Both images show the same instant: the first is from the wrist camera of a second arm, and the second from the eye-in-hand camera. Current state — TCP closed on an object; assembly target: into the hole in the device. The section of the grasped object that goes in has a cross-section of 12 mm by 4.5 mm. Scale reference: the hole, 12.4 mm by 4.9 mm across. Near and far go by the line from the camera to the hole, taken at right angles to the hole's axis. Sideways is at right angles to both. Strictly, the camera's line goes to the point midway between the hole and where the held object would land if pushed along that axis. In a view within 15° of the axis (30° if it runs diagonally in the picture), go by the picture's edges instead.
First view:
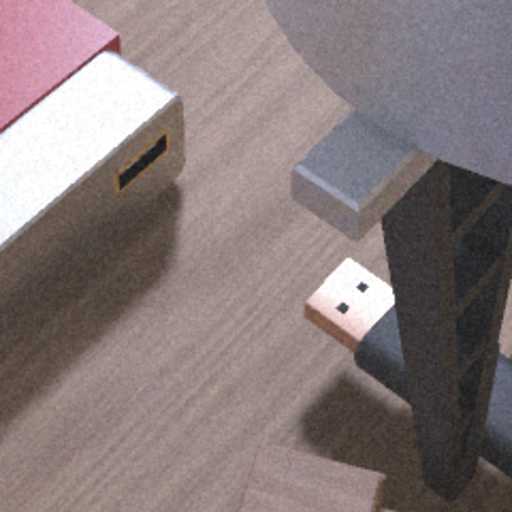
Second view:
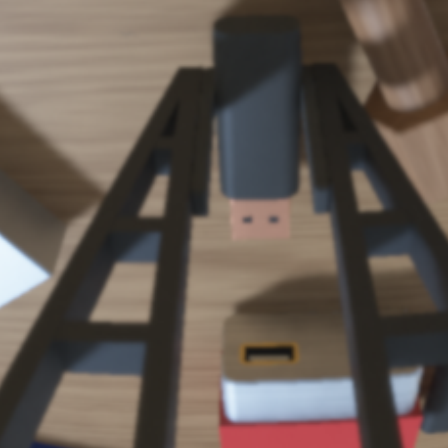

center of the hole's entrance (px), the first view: (142, 161)
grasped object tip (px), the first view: (325, 286)
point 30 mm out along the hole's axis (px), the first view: (270, 251)
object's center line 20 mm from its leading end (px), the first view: (420, 353)
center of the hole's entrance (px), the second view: (269, 353)
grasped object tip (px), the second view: (260, 232)
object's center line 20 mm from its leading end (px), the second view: (259, 157)
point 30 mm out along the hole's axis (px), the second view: (267, 271)
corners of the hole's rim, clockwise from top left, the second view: (244, 346), (294, 345), (294, 360), (244, 361)
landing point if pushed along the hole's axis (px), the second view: (264, 350)
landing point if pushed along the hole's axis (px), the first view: (147, 160)
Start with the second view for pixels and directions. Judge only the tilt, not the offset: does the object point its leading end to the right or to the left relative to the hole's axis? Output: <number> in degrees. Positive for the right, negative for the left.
0
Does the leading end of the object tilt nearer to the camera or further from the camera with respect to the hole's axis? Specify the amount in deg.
0°
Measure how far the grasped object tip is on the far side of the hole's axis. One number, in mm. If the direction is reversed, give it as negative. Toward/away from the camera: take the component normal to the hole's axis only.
+1
